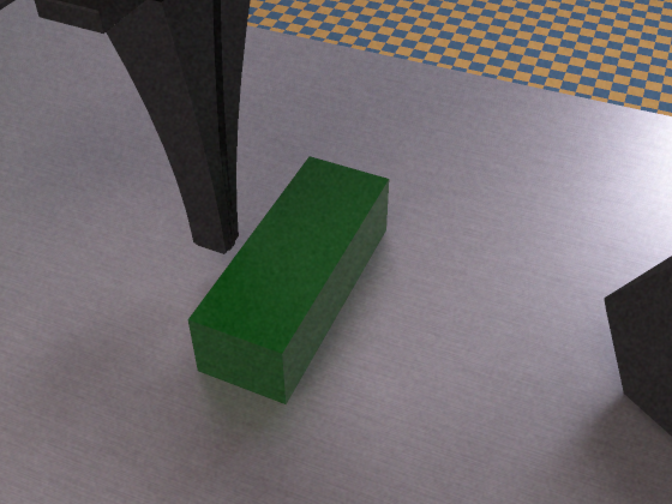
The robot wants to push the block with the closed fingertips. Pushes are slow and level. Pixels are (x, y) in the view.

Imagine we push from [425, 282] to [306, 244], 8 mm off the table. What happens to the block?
It slides, and turns counterclockwise by about 30° (seen from above).

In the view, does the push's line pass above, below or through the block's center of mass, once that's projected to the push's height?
Above it

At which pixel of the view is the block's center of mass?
[298, 269]
